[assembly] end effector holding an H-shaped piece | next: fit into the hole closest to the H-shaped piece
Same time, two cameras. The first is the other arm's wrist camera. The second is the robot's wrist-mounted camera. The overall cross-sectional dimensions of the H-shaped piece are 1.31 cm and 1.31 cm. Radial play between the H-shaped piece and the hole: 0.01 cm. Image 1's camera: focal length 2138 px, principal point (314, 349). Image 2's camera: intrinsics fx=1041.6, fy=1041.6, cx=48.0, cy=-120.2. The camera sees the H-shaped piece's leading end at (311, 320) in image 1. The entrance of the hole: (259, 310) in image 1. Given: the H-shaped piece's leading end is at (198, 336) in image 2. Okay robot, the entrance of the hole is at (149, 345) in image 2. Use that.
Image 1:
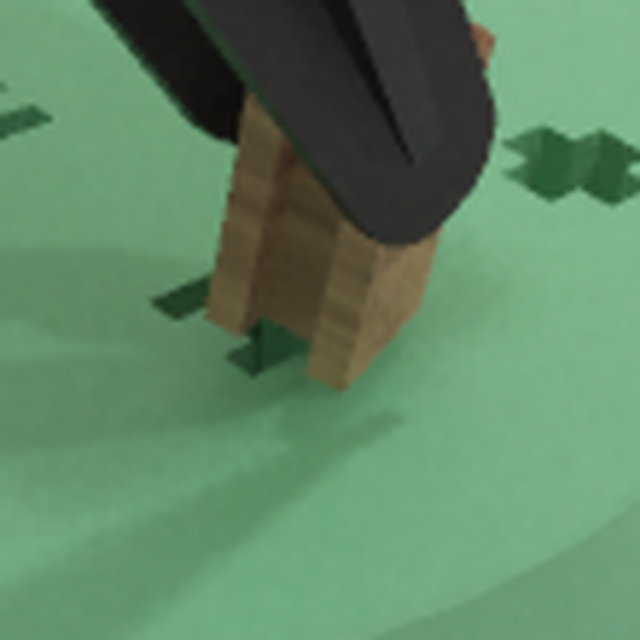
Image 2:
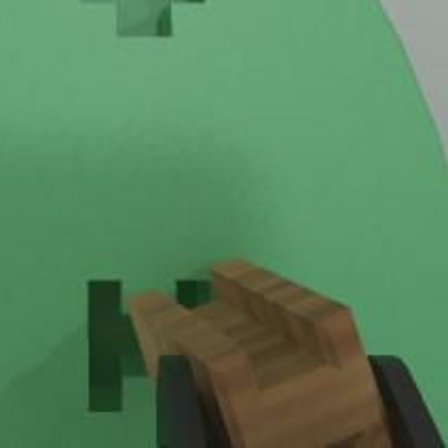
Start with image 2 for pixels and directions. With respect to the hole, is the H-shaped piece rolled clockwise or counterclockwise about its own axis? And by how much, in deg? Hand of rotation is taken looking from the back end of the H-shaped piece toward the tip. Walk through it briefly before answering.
Across its tip, its midline runs from (149, 356) to (247, 317)
Matched to the hole, that would run from (146, 338) to (250, 334)
So it's rolled about 18° counterclockwise
So: Counterclockwise, 18°
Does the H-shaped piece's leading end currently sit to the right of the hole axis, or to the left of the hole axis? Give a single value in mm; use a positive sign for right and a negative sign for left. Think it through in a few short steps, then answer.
Tip at (198, 336), hole at (149, 345)
Gap along the axis ≈ 1.4 mm
Pushed straight in, it lands at (197, 334)
Its miss has a component of 47.5 px right
Scale that way ≈ 9.26 px/mm
Offset = 47.5 / 9.26 = 5.1 mm
So: 5.1
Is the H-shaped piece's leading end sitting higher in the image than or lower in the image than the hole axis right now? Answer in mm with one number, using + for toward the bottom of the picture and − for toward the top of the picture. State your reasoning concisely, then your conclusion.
Tip at (198, 336), hole at (149, 345)
Gap along the axis ≈ 1.4 mm
Pushed straight in, it lands at (197, 334)
Its miss has a component of 11.3 px toward the top of the picture
Scale that way ≈ 9.91 px/mm
Offset = 11.3 / 9.91 = 1.1 mm
So: -1.1
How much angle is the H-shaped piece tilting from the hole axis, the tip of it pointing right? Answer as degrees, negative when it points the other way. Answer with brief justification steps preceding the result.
Tip at (198, 336)
20 mm back along its center line: (267, 388)
If it were straight, that would be at (231, 387)
The difference has a component of 37.3 px right
At about 11.35 px/mm, that's 37.3 / 11.35 = 3.3 mm
Its back end leans asin(3.3 / 20) = 9° that way, so its tip points left
So: -9
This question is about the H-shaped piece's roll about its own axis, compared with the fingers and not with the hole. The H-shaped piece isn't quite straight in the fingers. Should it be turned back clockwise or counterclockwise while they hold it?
It should be turned back clockwise, 18 degrees.
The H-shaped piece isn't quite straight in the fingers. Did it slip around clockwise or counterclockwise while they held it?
It slipped around counterclockwise, 18 degrees.
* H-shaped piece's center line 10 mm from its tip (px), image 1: (333, 228)
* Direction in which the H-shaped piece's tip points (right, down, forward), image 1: [-0.17, 0.72, 0.67]
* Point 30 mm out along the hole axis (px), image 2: (185, 432)
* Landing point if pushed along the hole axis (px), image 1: (310, 334)
